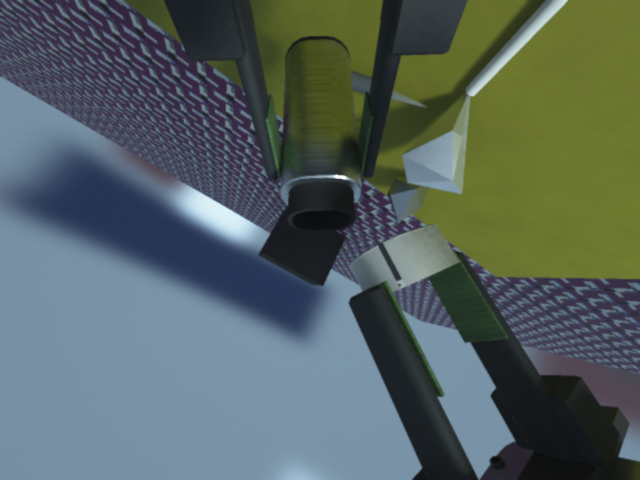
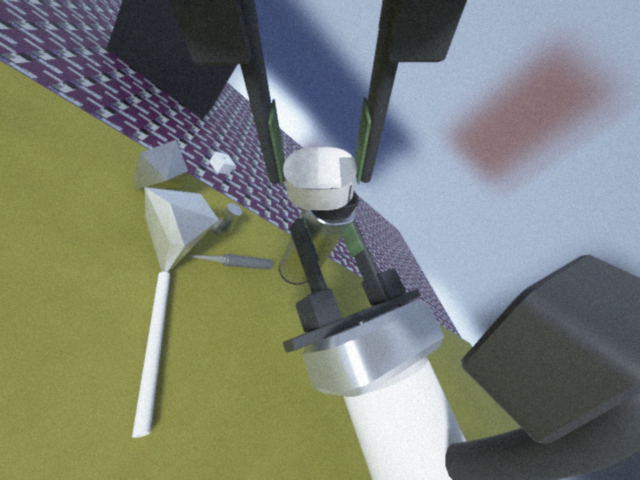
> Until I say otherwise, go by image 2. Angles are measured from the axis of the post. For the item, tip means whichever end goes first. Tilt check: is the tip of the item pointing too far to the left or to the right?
right

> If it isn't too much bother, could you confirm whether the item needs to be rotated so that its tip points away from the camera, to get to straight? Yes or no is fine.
No

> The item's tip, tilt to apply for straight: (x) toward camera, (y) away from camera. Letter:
x

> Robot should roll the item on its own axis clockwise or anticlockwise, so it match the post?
anticlockwise

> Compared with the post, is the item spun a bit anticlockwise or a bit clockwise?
clockwise

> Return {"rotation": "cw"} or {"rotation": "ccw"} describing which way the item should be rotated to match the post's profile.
{"rotation": "ccw"}

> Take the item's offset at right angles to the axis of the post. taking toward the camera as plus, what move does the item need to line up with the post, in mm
-25.6 mm

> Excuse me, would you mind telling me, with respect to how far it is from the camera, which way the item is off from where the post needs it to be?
Too near the camera

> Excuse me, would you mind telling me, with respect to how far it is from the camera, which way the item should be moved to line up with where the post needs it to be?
Farther from the camera

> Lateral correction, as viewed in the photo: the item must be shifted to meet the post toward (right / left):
Right
